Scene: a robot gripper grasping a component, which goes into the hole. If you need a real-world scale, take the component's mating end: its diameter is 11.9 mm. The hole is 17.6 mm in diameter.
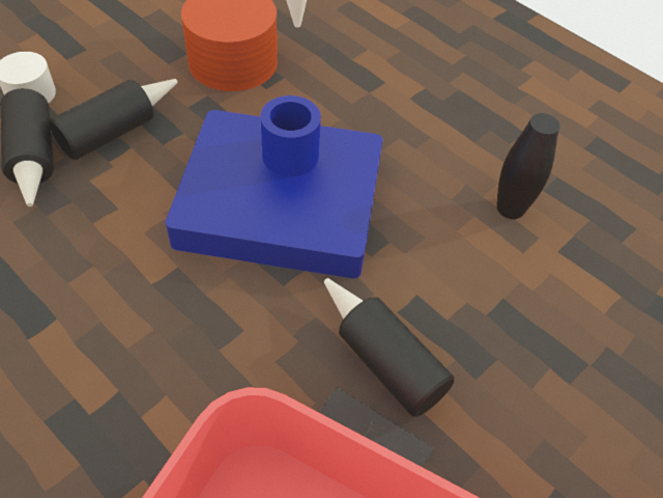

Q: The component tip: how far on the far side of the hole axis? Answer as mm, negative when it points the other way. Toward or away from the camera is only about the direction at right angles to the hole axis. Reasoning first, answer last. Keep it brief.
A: Tip at (297, 25), hole at (290, 116)
Gap along the axis ≈ 42.6 mm
Pushed straight in, it lands at (296, 110)
Its miss has a component of 5.4 px away from the camera
Scale that way ≈ 1.64 px/mm
Offset = 5.4 / 1.64 = 3.3 mm
Answer: 3.3
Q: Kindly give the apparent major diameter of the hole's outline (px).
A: 42 px
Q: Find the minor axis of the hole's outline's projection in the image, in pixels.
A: 29 px
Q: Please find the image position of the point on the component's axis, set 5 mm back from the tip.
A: (297, 13)
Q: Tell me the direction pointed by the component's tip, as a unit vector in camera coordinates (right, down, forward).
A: [-0.01, 0.62, 0.78]
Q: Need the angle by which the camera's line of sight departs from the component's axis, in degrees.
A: 56°
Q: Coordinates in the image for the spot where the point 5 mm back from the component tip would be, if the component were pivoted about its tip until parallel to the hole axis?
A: (297, 13)
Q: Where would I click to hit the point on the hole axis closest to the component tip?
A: (291, 30)
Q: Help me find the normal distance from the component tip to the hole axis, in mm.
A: 4.1 mm
